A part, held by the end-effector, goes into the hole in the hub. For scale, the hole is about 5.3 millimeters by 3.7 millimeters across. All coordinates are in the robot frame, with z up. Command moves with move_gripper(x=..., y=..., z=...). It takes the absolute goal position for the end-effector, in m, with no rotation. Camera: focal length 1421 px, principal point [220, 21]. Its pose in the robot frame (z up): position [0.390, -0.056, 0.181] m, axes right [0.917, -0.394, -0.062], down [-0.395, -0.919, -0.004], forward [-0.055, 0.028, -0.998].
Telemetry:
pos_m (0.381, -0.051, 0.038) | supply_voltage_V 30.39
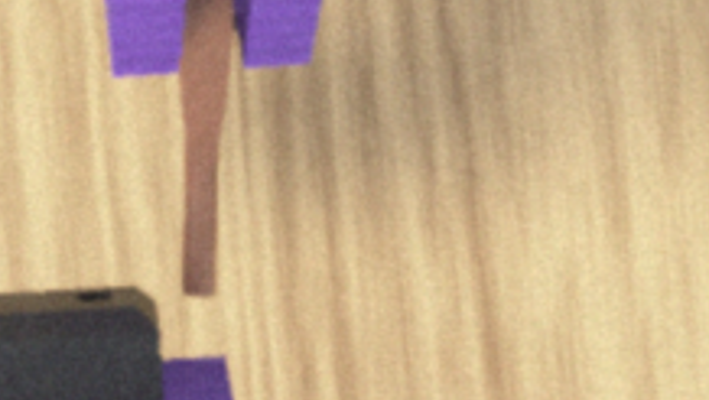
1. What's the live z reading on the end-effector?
0.038

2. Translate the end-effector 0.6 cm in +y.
move_gripper(x=0.381, y=-0.045, z=0.038)

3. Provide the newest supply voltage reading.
30.39 V
